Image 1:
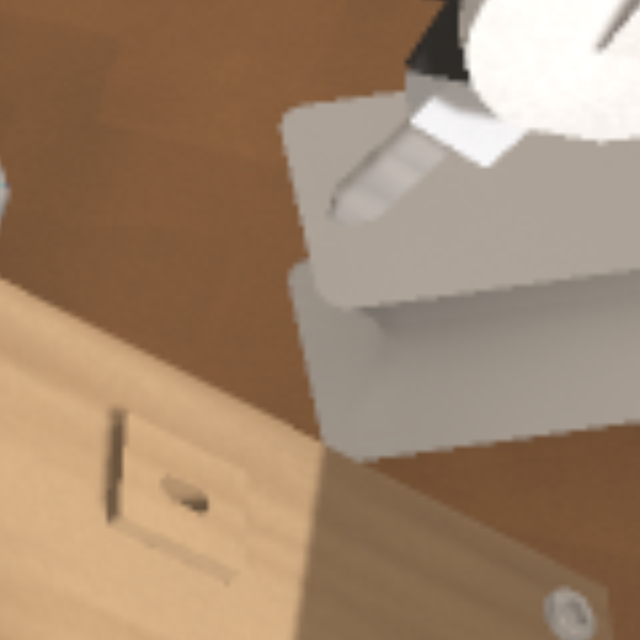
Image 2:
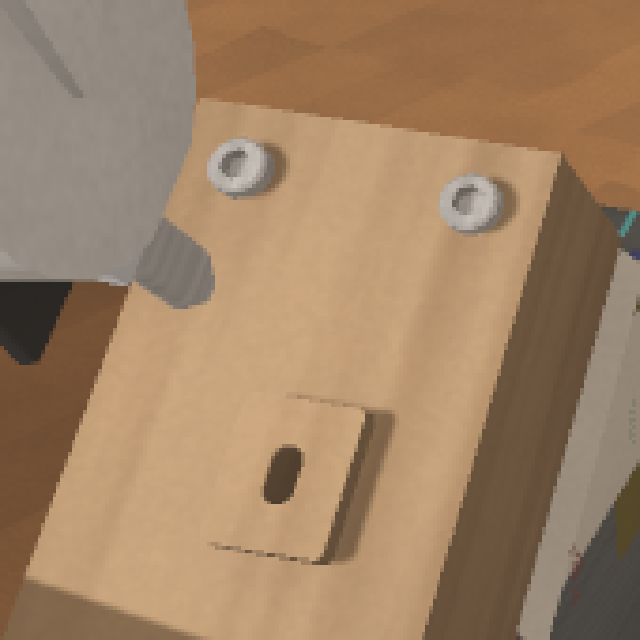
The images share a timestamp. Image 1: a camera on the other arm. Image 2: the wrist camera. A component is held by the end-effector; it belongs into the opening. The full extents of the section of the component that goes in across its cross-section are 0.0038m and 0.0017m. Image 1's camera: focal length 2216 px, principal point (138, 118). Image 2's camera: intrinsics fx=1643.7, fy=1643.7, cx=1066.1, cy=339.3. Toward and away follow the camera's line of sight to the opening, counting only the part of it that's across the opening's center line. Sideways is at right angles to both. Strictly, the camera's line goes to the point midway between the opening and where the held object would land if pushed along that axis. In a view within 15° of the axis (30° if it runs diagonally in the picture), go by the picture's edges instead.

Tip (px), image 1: (336, 219)
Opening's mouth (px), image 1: (185, 492)
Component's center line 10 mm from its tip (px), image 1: (433, 132)
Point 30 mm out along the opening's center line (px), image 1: (455, 280)
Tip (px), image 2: (206, 291)
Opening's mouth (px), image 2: (283, 474)
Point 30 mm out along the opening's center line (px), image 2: (30, 347)
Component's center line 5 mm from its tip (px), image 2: (165, 261)
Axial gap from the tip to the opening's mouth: 25.1 mm
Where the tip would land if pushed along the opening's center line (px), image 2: (380, 407)
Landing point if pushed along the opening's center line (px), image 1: (123, 400)
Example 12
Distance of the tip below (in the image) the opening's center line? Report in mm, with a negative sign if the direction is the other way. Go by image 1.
-8.1
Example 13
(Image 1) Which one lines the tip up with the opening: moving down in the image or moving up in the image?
Down
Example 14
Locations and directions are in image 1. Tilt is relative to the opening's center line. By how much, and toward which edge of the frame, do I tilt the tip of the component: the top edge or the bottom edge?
2° toward the top edge
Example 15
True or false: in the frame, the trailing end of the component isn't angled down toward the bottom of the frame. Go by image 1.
True
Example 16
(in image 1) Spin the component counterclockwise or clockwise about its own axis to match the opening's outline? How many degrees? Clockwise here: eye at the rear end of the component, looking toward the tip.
Counterclockwise, 1 deg
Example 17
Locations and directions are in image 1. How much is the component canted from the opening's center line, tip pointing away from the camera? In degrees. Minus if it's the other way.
-2
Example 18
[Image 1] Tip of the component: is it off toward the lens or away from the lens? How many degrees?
Toward the lens, 2°
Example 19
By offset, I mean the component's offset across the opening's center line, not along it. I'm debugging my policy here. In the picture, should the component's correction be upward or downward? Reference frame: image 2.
Downward
